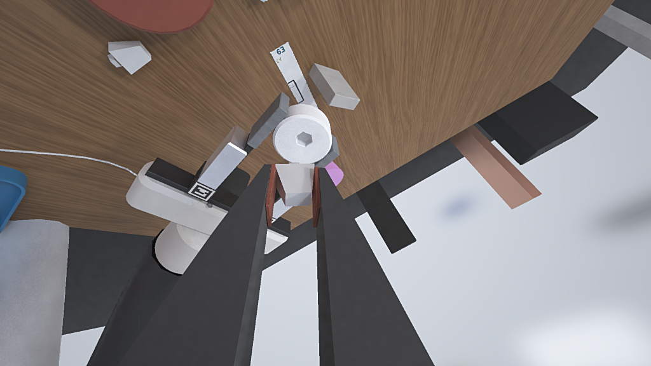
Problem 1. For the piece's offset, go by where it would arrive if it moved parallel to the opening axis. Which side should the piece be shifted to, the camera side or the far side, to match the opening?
The camera side, 2.1 mm.

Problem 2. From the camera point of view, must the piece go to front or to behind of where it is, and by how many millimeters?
To front, 2.1 mm

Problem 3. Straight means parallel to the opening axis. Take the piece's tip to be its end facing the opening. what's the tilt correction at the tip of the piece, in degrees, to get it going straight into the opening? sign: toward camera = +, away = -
+9°

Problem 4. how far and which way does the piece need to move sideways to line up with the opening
6.2 mm right

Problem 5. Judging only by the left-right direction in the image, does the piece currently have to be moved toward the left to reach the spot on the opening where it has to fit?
No

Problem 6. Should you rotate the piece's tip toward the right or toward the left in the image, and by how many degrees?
Toward the right, 7°

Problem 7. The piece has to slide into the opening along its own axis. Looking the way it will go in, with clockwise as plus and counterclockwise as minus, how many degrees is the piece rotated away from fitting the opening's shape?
-18°

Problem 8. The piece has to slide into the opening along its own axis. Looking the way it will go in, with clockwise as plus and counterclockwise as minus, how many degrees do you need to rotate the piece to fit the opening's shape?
+18°
